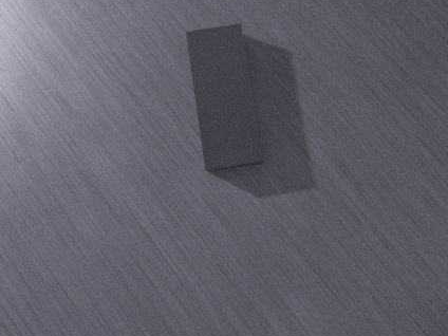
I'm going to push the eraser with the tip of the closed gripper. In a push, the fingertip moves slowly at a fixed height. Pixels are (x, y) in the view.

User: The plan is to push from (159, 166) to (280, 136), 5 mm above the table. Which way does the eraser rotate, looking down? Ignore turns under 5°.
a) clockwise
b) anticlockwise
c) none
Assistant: b
